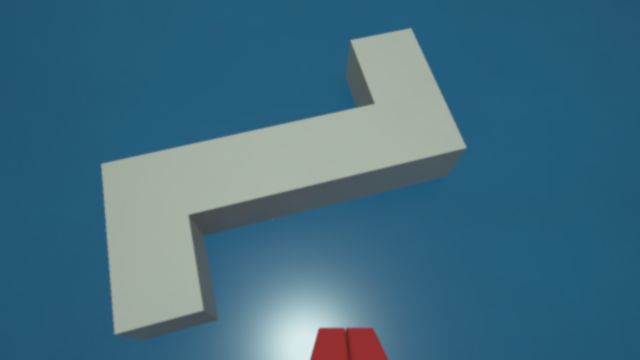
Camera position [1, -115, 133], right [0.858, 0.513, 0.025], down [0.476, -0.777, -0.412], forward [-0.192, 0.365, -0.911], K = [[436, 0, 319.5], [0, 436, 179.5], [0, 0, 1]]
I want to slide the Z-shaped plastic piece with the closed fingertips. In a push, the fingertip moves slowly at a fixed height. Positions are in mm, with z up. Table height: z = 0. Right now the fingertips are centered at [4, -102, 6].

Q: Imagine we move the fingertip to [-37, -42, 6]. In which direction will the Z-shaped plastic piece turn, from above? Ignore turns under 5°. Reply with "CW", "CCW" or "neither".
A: CCW
